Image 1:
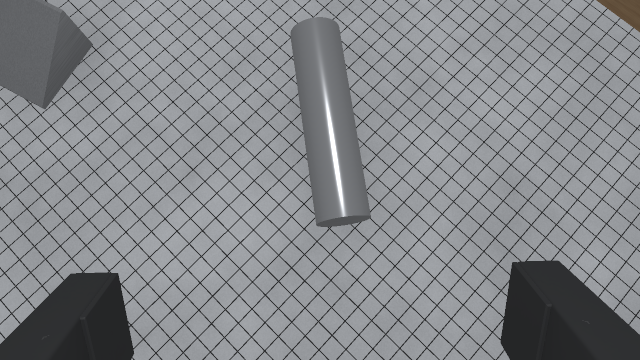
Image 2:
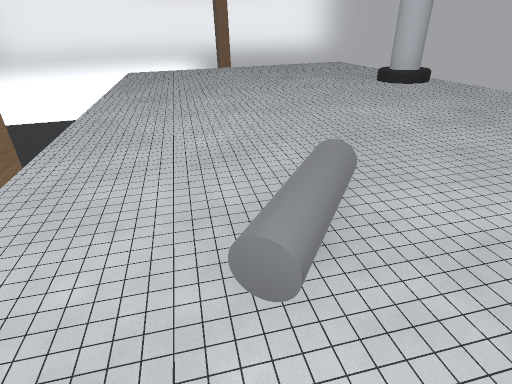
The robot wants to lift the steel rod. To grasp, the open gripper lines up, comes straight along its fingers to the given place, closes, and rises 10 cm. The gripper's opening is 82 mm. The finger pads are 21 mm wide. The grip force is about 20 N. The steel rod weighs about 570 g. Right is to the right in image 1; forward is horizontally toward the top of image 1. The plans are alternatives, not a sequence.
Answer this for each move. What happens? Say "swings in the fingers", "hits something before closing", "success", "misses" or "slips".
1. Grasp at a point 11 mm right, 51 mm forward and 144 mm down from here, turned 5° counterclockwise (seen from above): hits something before closing
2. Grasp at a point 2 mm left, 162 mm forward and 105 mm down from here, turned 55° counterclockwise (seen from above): misses
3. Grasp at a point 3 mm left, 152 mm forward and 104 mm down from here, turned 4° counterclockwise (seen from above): misses
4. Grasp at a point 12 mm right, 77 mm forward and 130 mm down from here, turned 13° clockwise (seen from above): swings in the fingers
